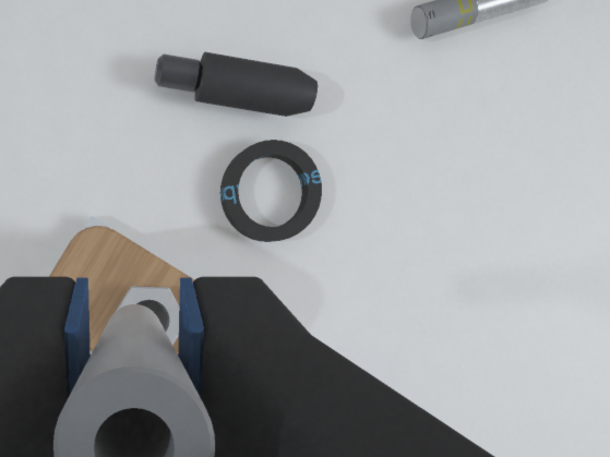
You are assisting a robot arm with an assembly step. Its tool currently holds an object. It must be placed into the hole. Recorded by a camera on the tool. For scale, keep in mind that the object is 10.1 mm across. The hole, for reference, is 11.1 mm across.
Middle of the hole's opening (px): (148, 320)
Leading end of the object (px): (134, 331)
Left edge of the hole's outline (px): (128, 320)
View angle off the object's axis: 5°
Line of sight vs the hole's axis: 1°
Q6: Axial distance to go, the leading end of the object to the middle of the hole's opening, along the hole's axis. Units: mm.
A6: Hard to tell from nearly end-on: probably 50 to 71 mm. A side view would help.
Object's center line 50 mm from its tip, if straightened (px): (133, 341)
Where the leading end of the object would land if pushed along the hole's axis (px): (134, 326)
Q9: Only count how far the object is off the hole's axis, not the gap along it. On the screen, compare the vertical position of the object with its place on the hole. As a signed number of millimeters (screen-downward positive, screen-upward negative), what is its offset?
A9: +1.7 mm
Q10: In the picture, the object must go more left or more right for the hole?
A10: More right
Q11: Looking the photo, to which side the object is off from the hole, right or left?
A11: Left
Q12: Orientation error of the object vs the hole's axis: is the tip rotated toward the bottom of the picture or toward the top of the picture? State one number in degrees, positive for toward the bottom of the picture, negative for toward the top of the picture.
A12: -3
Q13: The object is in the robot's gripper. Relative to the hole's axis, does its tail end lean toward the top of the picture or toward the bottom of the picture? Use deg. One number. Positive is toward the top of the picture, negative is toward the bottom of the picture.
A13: -3
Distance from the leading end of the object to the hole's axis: 4.2 mm
